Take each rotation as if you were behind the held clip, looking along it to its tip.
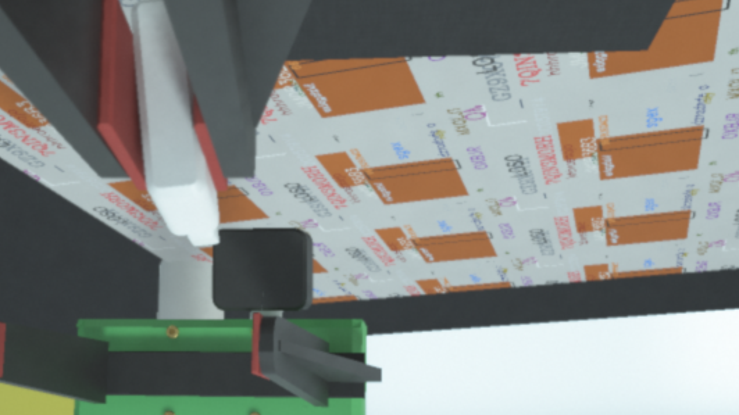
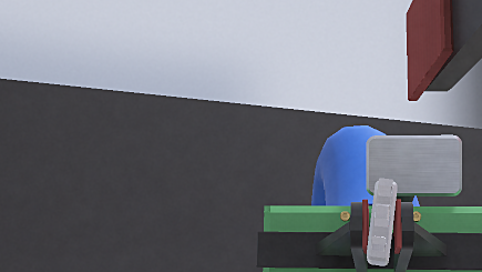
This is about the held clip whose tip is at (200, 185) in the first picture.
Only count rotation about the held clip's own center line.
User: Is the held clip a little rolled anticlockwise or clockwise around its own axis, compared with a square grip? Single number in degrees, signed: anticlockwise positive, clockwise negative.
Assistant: 6.9
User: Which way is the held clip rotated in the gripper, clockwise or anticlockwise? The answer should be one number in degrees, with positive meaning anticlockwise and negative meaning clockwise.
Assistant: 6.9
